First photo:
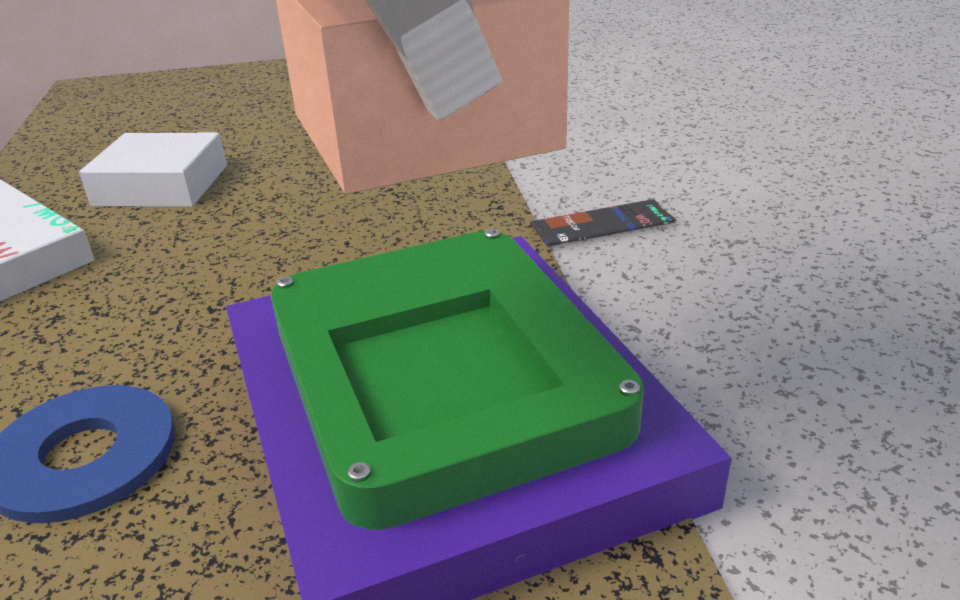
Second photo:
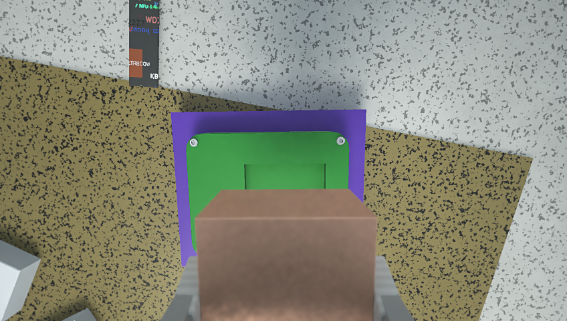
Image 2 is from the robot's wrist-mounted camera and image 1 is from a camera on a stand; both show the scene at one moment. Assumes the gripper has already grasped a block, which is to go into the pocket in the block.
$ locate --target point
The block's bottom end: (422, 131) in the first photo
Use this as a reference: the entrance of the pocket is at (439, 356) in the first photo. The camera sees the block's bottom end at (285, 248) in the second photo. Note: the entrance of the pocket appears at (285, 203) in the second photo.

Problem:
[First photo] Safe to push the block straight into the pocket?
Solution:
Yes. It's lined up and straight, so slide it straight in.
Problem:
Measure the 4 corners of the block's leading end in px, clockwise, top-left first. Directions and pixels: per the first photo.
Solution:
(295, 115), (481, 82), (566, 149), (345, 195)
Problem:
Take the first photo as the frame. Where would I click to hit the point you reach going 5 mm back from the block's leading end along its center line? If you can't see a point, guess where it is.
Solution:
(420, 109)
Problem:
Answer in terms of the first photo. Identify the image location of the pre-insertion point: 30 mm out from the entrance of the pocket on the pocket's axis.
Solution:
(431, 260)
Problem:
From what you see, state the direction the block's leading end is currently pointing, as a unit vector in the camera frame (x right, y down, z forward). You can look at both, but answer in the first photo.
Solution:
[0.04, 0.83, 0.55]
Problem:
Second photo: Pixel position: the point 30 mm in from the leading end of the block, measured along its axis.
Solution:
(285, 297)
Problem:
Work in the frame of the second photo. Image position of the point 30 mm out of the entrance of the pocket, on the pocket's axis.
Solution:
(285, 220)
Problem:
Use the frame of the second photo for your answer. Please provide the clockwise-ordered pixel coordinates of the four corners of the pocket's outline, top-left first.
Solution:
(244, 164), (325, 163), (324, 241), (246, 241)
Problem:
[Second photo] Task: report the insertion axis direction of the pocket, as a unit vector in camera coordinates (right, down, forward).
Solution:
[0.03, -0.15, 0.99]
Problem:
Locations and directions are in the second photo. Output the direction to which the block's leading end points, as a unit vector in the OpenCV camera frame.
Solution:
[0.03, -0.15, 0.99]
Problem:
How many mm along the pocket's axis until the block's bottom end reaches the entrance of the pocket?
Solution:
63.9 mm
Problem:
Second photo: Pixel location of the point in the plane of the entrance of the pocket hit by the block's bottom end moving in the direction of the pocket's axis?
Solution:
(285, 202)
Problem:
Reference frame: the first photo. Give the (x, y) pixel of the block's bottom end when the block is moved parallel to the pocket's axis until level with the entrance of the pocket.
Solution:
(441, 355)
